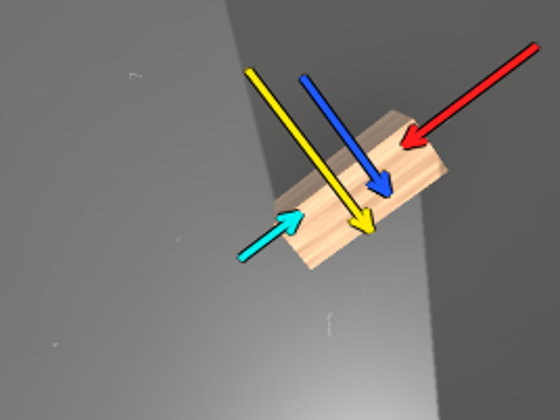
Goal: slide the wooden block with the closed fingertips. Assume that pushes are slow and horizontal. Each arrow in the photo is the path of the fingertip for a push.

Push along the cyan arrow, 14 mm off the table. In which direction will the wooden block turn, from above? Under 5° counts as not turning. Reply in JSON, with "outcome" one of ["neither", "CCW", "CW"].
{"outcome": "neither"}
